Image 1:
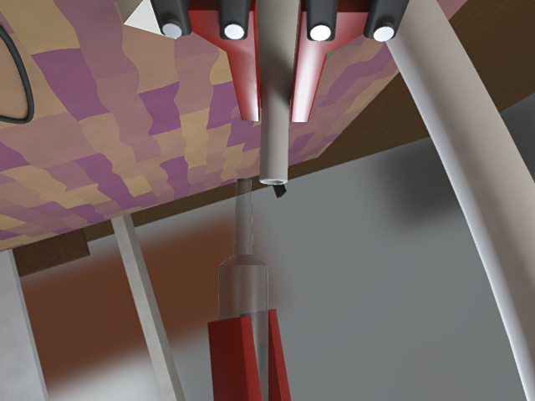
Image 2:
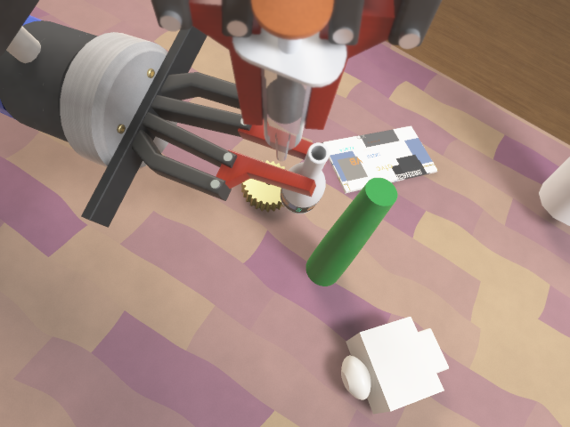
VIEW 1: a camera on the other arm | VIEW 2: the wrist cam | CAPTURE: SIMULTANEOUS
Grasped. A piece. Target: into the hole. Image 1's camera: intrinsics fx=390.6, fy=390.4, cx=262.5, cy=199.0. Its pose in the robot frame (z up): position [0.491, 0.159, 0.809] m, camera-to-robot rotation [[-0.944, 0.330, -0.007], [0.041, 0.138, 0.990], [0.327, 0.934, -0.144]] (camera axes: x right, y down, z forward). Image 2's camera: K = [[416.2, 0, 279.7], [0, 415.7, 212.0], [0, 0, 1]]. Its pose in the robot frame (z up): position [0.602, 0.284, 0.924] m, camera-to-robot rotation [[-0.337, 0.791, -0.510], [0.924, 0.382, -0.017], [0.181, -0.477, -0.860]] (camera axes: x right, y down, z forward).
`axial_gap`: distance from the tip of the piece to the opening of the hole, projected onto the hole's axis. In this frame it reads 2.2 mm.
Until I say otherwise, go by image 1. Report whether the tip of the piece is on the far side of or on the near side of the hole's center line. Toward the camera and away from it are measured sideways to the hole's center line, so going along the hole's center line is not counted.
Near side
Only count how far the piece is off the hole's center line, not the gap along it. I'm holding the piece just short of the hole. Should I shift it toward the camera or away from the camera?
I should shift it away from the camera.
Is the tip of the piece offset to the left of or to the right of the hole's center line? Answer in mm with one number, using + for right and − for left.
-9.2
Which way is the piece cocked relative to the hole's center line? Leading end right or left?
Left
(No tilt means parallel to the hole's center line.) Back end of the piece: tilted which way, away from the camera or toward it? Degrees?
Toward the camera, 3°
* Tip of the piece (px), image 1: (243, 180)
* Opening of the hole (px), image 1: (273, 182)
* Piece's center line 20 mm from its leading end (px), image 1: (243, 248)
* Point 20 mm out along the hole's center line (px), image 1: (271, 242)
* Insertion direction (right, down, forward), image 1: [0.03, -0.99, 0.14]
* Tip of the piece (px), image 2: (281, 156)
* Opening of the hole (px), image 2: (318, 152)
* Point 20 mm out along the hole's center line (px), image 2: (326, 136)
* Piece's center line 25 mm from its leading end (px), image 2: (283, 132)
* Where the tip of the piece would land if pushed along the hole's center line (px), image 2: (281, 157)
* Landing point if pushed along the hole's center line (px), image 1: (244, 172)
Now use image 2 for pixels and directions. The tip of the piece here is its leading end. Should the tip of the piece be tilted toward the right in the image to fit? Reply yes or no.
no
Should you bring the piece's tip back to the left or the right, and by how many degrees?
The left, 2°
